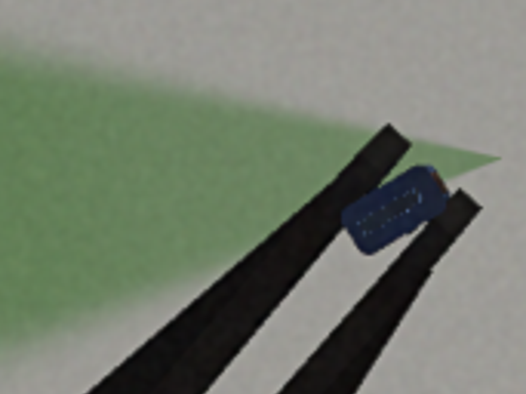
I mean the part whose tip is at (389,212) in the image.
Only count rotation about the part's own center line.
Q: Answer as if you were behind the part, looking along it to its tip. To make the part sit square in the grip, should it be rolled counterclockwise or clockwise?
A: Clockwise
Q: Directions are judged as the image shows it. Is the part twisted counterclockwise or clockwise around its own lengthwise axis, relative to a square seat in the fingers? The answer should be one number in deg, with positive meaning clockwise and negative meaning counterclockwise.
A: +17
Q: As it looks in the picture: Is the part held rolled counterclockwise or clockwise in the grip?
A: Clockwise
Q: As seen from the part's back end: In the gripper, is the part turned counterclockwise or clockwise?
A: Counterclockwise
